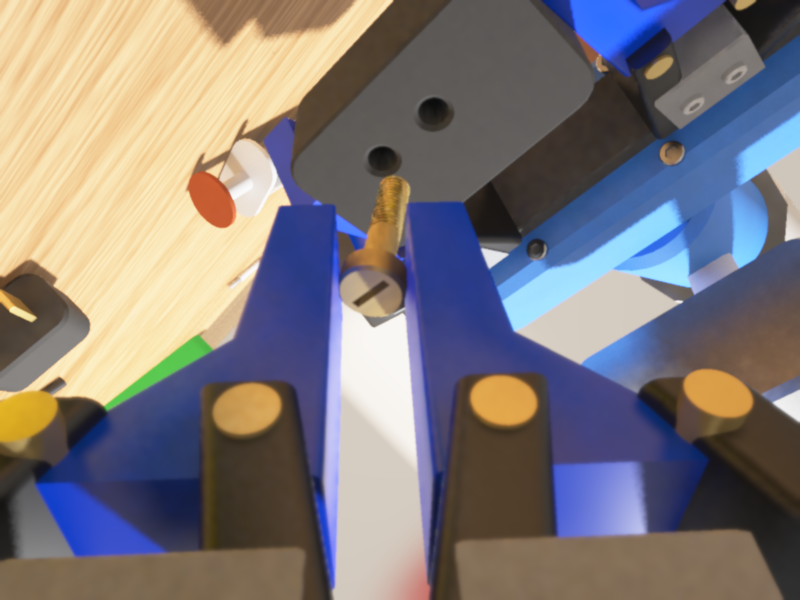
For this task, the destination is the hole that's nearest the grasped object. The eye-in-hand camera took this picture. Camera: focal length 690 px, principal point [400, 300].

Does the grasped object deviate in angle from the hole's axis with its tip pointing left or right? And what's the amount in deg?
9° right

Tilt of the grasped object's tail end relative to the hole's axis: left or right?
left

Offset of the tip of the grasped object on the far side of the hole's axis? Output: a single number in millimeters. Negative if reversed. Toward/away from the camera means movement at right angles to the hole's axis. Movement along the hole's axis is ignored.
-2.7

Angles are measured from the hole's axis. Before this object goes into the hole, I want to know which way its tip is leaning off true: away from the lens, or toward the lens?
Away from the lens

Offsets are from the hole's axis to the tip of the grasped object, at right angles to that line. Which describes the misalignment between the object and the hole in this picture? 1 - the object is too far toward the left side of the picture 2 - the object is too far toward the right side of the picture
2

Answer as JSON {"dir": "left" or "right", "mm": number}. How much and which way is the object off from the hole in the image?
{"dir": "right", "mm": 1.5}

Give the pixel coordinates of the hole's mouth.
[382, 161]

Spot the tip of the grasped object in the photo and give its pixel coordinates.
[394, 187]

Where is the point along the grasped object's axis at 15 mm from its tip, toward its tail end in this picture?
[378, 261]

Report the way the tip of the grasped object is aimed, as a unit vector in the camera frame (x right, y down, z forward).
[0.12, -0.68, 0.72]

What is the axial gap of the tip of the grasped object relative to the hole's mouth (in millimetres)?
10.4

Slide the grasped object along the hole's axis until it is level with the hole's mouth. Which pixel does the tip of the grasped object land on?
[392, 144]
